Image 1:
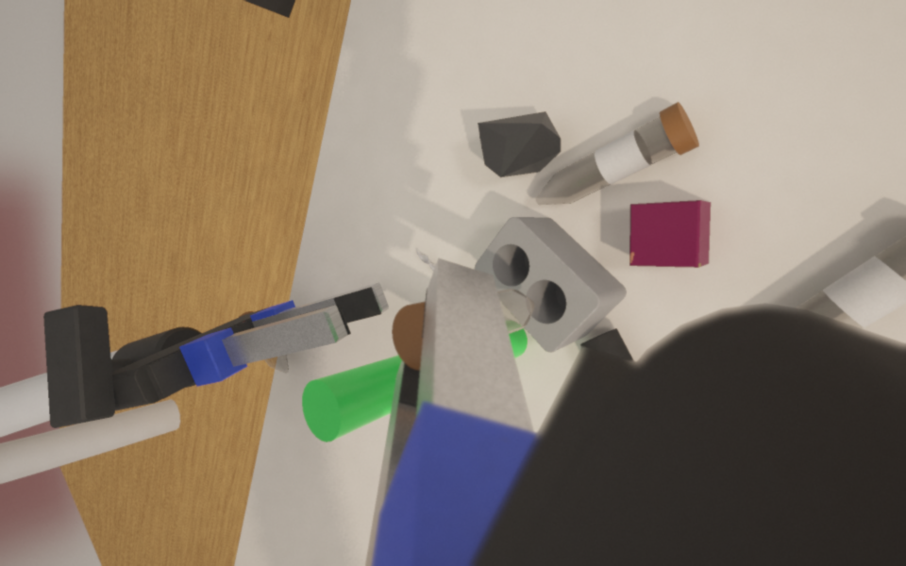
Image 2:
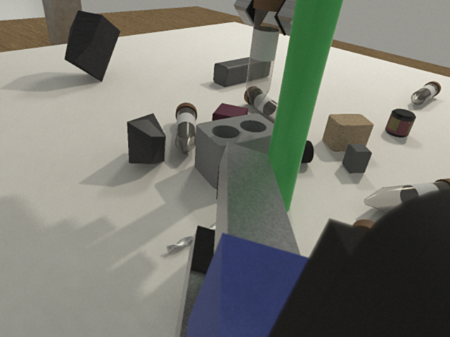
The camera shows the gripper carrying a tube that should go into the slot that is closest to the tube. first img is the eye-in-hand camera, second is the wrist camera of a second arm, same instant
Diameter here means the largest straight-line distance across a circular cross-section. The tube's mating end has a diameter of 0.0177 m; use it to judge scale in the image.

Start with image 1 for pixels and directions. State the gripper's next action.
It's lined up and straight, so slide it straight in.
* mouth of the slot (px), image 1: (545, 301)
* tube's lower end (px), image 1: (530, 304)
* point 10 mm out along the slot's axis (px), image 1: (535, 304)
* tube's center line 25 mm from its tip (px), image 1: (500, 313)
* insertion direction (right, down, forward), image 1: [0.63, -0.09, 0.77]
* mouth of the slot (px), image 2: (253, 126)
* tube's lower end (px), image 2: (254, 107)
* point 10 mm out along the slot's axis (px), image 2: (254, 114)
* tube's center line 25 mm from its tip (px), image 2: (259, 75)
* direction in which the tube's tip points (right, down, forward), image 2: [-0.09, 0.83, 0.55]
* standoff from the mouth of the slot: 15 mm
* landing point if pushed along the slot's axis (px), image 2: (252, 125)
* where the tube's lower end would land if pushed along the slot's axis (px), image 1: (545, 300)
